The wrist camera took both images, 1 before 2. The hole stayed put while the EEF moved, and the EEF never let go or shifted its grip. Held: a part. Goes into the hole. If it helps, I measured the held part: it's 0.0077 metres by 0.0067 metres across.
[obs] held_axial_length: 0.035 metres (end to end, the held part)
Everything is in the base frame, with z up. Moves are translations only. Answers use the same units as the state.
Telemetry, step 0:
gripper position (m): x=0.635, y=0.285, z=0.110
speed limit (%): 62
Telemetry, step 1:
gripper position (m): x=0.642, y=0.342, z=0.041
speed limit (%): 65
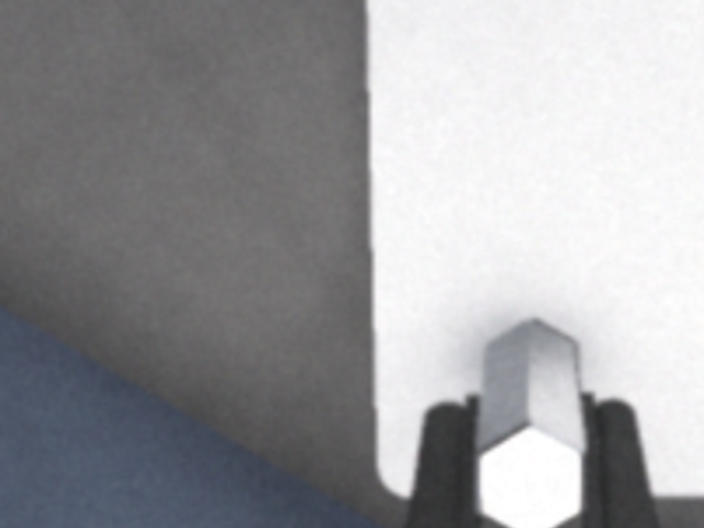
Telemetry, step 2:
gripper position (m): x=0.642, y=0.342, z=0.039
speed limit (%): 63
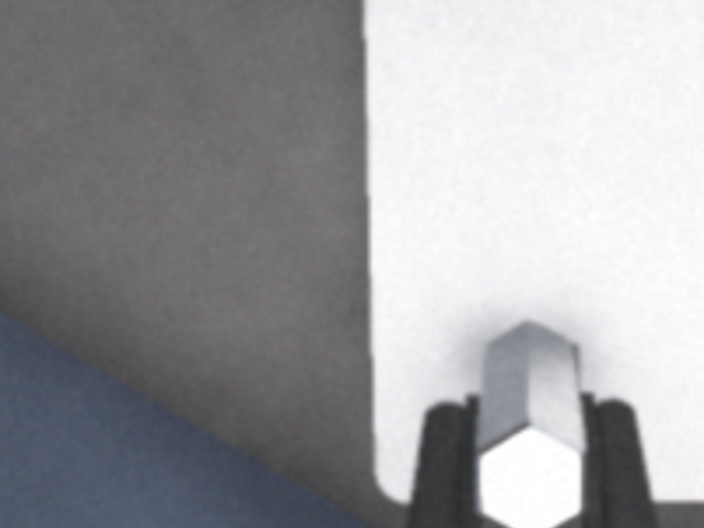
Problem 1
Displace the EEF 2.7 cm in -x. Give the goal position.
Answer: x=0.615, y=0.342, z=0.039
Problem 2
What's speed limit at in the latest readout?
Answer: 63%
